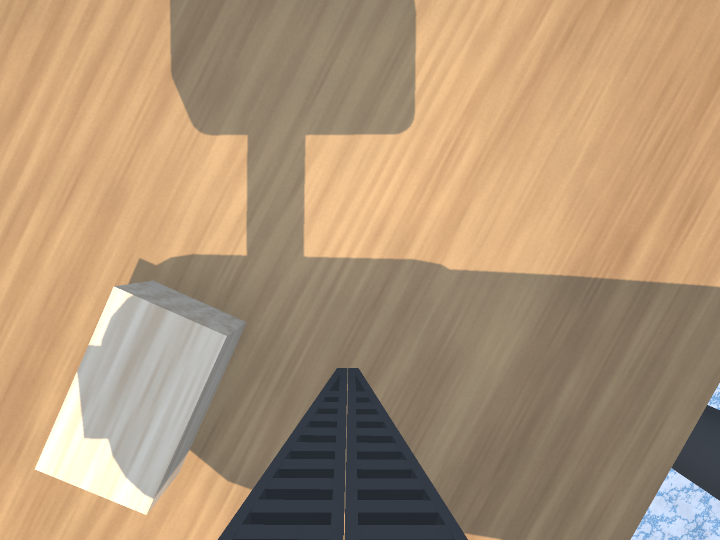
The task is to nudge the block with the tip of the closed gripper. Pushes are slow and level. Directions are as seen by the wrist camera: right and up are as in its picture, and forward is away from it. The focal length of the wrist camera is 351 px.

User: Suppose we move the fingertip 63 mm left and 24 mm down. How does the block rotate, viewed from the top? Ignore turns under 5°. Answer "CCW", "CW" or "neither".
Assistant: CW

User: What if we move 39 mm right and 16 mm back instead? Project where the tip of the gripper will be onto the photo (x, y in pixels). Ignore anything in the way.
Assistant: (496, 395)

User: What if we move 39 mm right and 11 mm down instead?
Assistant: (475, 412)

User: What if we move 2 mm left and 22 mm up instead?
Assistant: (340, 302)
